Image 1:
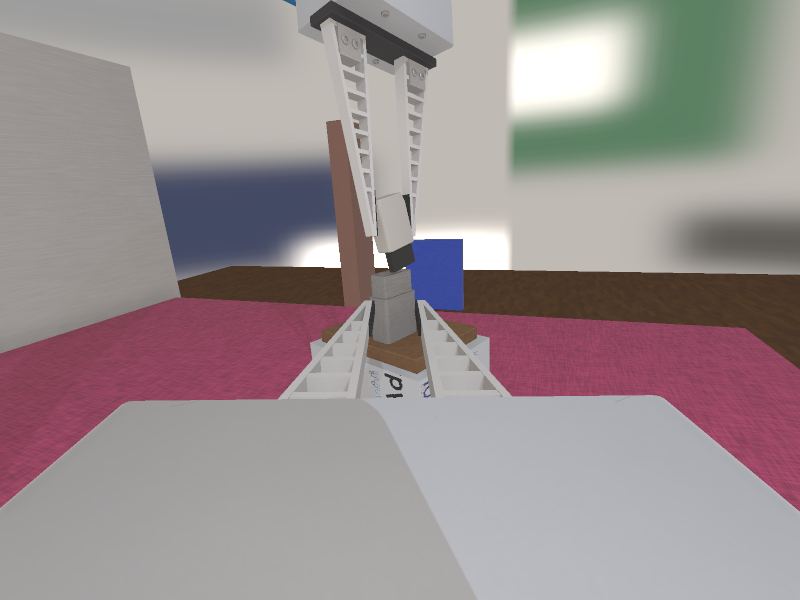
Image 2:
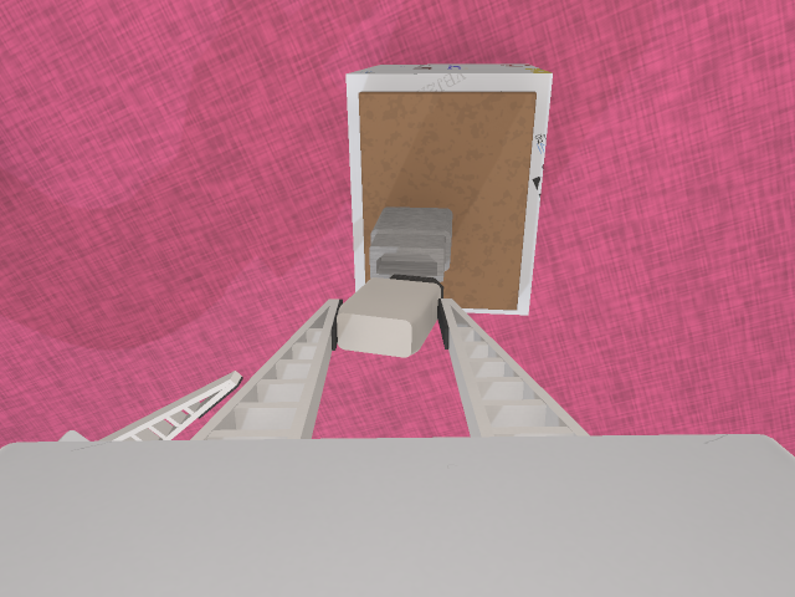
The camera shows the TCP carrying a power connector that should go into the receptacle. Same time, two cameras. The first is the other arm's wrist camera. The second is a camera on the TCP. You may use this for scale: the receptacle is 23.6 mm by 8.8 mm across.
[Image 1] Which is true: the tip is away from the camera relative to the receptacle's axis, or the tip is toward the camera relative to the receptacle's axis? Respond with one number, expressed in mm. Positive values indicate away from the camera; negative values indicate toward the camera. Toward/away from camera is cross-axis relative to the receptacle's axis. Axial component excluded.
-2
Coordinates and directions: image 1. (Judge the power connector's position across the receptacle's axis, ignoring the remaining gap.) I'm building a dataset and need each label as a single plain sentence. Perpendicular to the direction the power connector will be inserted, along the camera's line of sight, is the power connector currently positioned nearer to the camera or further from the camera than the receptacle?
It is positioned nearer to the camera.
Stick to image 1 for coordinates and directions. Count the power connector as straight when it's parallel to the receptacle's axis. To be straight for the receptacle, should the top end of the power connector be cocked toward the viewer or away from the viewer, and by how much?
Away from the viewer, 3°
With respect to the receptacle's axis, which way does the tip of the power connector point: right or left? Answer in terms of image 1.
right
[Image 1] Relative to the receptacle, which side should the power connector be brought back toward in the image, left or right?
Left
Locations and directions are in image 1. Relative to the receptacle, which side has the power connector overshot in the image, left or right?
Right
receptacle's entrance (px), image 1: x=391, y=272
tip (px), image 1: x=401, y=266
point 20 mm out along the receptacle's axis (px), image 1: x=389, y=244
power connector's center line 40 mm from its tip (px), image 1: x=387, y=211
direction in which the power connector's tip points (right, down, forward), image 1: [0.23, 0.91, 0.33]
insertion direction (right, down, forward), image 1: [0.06, 0.96, 0.28]
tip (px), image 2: x=414, y=285
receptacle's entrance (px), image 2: x=406, y=264
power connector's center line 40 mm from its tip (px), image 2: x=383, y=323
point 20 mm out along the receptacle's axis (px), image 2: x=401, y=284
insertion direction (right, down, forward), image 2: [0.11, -0.42, 0.90]
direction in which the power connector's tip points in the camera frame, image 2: [0.28, -0.32, 0.91]
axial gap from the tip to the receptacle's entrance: 4 mm
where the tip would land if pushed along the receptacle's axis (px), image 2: x=415, y=281
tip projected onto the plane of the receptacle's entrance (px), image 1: x=401, y=272
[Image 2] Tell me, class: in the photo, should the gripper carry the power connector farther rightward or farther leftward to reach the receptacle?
It should carry it farther leftward.
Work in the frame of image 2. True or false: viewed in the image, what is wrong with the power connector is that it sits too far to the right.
True
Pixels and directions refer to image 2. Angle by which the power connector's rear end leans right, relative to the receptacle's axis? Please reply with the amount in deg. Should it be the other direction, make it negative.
-10
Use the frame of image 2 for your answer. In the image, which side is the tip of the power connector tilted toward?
Right
